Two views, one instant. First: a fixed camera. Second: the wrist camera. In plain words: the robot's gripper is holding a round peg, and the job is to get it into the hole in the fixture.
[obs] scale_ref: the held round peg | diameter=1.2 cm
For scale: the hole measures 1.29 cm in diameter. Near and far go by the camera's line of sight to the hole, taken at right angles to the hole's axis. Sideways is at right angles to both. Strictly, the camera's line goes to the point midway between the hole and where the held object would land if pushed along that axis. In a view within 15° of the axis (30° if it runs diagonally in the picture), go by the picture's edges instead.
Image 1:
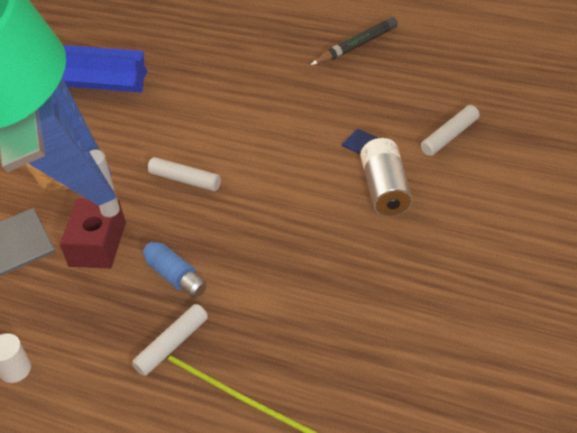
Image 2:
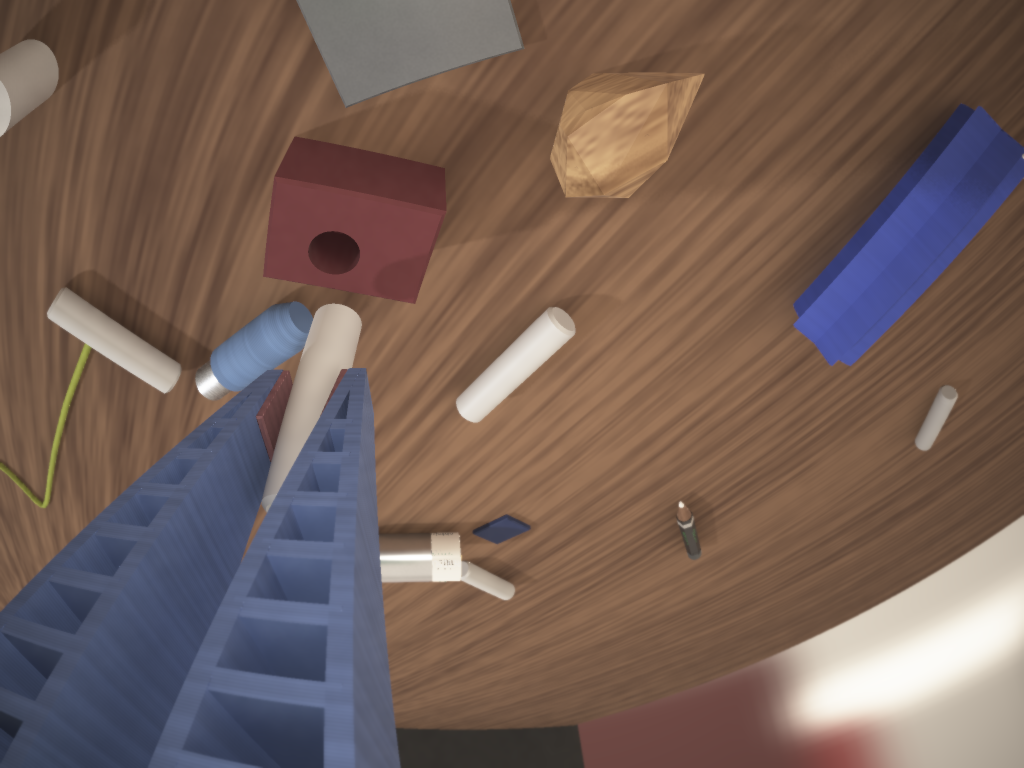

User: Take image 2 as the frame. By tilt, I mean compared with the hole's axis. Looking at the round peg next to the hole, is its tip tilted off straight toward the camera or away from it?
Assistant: Its tip is tilted off toward the camera.
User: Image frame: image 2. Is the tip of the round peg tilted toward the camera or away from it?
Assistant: toward
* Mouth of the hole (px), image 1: (92, 224)
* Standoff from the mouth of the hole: 9 mm
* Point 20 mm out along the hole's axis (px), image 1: (85, 202)
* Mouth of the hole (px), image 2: (334, 253)
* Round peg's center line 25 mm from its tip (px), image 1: (103, 186)
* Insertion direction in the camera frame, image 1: [0.07, 0.68, 0.73]
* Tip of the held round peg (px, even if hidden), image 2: (338, 318)
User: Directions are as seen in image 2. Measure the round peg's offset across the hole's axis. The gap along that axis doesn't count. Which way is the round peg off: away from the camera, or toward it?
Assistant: away
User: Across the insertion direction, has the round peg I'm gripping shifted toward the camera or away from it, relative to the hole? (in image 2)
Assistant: It has shifted away from the camera.
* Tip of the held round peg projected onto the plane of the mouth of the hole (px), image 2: (342, 296)
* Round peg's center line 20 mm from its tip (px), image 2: (321, 380)
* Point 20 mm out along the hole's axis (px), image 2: (322, 306)
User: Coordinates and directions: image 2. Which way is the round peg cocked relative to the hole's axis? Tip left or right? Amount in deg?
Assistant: 5° right
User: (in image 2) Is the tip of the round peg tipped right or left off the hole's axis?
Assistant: Right
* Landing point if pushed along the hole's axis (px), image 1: (113, 219)
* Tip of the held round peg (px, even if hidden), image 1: (110, 210)
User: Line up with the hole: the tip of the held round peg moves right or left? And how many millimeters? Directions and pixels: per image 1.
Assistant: 13 mm left
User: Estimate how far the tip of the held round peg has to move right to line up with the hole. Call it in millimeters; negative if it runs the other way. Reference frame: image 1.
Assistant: -13
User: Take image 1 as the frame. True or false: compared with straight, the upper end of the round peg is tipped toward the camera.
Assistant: True
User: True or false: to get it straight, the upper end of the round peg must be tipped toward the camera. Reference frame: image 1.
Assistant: False
